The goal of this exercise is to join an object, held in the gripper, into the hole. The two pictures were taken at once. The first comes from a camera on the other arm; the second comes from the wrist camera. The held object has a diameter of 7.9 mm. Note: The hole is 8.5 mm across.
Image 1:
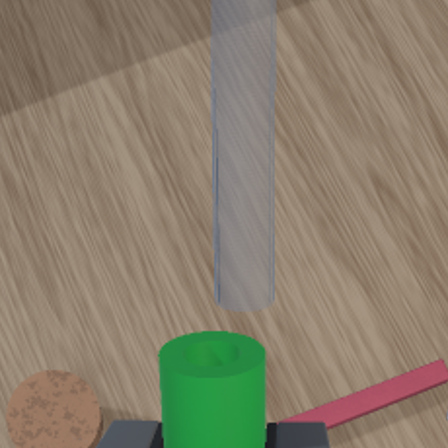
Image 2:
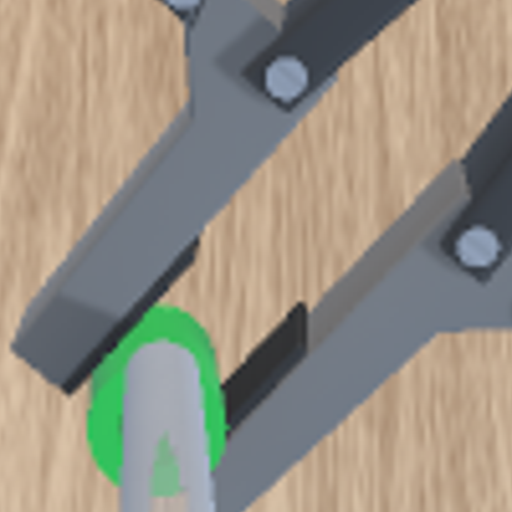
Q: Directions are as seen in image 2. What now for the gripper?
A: Move the object 8.6 mm toward the bottom of the picture. Then push it straight in.
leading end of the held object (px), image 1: (244, 300)
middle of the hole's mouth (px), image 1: (211, 353)
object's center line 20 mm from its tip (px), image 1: (243, 154)
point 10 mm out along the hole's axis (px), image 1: (210, 289)
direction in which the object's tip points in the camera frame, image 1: [-0.01, 0.94, 0.34]
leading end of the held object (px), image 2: (162, 377)
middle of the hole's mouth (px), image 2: (156, 430)
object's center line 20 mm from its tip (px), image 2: (163, 424)
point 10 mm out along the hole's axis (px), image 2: (157, 453)
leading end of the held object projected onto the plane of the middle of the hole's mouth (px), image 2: (161, 354)
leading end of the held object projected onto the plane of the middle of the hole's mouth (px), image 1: (245, 375)
